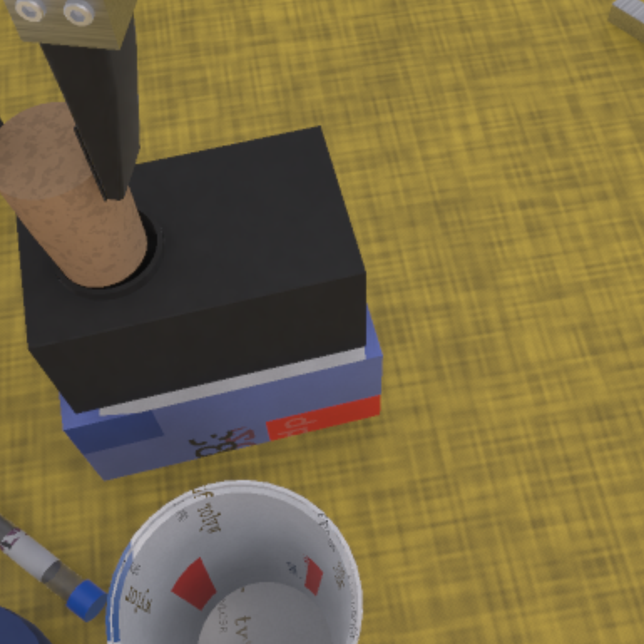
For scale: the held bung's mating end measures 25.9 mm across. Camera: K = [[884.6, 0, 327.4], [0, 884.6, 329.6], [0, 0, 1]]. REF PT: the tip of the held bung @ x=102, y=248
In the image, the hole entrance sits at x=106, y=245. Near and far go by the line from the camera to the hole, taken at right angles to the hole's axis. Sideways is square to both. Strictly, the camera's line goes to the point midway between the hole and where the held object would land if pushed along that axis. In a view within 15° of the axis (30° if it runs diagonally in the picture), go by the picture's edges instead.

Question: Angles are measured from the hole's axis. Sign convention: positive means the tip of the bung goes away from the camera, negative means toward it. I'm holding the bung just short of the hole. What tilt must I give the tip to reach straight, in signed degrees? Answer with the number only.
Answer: 2
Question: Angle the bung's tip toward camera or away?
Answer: away
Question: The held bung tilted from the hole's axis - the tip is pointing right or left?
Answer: Right
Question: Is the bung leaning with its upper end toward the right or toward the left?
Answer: Its upper end is leaning toward the left.
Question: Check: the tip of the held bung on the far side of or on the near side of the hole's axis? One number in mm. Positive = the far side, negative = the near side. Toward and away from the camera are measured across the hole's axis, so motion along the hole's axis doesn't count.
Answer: -1.7
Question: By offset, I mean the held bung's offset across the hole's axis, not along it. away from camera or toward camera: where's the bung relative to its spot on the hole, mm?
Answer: toward camera, 1.7 mm
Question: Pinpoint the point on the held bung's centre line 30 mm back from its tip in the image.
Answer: x=61, y=176
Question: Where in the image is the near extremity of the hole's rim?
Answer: x=124, y=284
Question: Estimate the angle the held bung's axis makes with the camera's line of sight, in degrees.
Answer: 39 degrees
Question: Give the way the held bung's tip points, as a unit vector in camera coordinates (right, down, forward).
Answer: [0.09, 0.47, 0.88]
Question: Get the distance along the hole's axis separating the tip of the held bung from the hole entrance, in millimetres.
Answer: 1.6 mm
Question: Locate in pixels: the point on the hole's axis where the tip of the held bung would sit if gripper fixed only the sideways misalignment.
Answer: x=104, y=242
